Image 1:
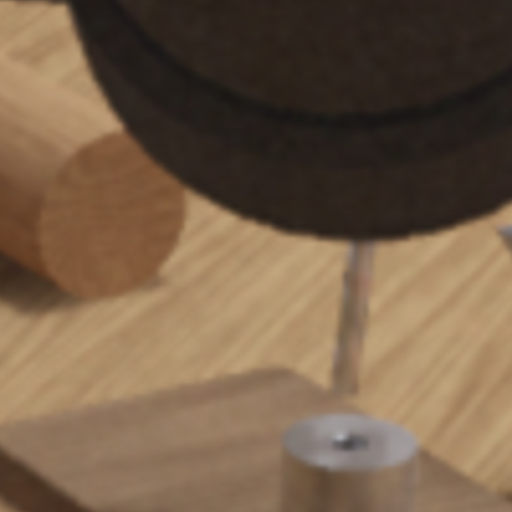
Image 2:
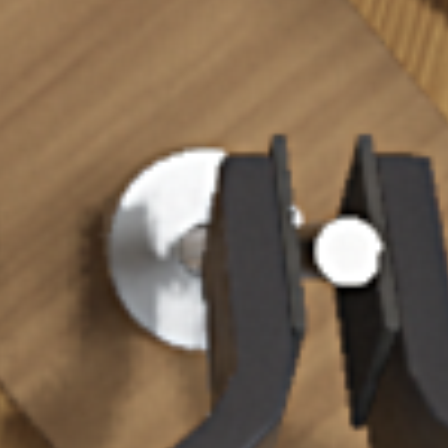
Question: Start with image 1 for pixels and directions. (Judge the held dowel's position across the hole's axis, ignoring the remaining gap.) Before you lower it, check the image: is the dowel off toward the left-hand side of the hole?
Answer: Yes
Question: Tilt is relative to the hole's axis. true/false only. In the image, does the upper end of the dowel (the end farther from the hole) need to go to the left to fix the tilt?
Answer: true
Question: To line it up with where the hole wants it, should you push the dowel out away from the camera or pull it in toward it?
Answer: Pull in
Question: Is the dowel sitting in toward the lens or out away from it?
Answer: out
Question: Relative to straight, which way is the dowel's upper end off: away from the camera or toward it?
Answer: Its upper end is off away from the camera.
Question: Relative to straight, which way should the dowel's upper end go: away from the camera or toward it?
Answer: Its upper end should go toward the camera.
